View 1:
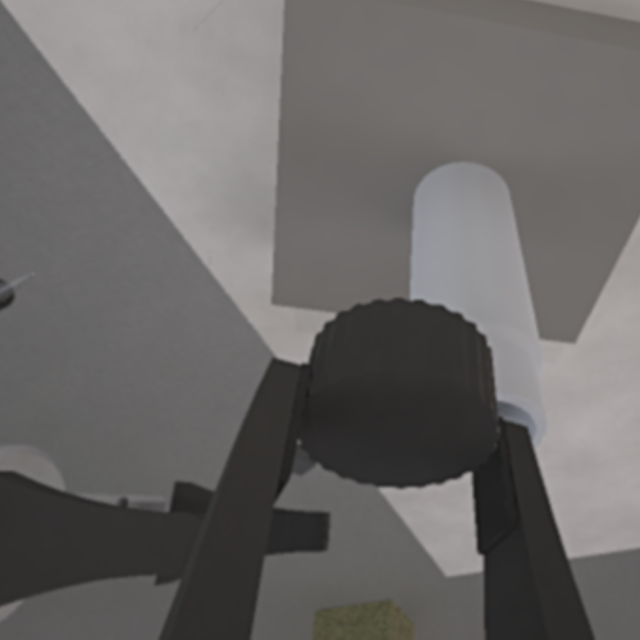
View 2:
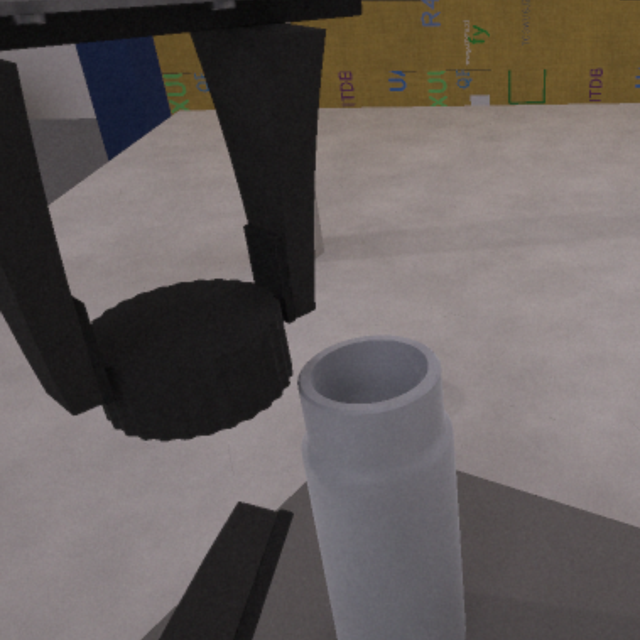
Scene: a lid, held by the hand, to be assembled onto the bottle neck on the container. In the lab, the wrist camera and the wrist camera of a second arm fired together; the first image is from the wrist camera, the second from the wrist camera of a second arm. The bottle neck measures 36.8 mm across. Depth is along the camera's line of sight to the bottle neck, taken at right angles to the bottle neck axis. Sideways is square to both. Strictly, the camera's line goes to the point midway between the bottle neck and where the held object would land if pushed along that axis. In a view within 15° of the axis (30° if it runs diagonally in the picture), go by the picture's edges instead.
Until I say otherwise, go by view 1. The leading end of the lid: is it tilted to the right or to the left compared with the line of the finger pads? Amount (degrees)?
2° right
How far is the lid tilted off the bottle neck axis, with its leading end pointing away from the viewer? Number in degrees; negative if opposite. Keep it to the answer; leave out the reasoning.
0
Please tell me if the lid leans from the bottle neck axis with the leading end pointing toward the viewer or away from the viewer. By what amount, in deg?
0°
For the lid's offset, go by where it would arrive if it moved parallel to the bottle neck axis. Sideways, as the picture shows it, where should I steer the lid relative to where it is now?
Further right
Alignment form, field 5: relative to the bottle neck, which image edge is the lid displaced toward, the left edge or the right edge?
Left edge
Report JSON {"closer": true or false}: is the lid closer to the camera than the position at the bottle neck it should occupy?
{"closer": true}
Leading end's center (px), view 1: (402, 362)
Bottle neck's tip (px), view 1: (480, 432)
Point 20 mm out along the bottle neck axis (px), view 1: (486, 509)
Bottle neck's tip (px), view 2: (370, 369)
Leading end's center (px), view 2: (202, 385)
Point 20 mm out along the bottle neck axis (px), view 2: (361, 302)
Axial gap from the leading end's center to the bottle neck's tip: 3.3 mm
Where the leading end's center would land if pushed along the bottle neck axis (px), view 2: (205, 396)
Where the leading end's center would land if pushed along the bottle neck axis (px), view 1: (402, 350)
